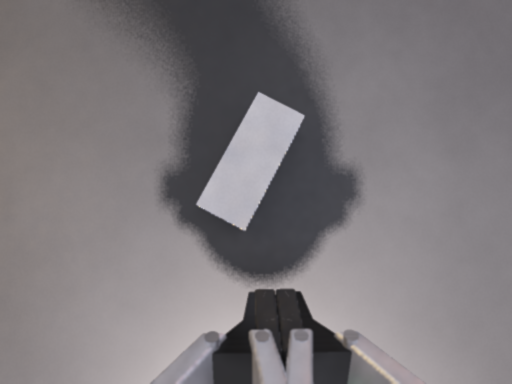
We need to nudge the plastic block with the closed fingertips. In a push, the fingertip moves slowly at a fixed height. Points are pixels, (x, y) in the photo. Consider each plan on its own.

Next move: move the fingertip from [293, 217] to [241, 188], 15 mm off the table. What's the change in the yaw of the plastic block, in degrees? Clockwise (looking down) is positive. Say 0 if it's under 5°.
35

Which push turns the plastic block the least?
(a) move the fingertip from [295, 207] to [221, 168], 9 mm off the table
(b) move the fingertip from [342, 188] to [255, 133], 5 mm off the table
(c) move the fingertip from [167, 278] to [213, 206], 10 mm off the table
(c)

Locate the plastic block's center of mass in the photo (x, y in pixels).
[251, 164]
